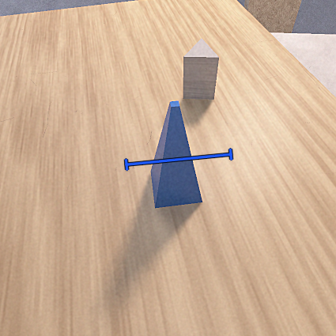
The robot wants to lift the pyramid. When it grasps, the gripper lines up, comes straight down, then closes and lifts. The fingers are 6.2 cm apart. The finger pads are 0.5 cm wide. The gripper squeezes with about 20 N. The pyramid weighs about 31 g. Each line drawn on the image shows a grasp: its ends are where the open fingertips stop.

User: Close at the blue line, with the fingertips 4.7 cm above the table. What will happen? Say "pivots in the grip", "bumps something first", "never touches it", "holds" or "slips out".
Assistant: never touches it
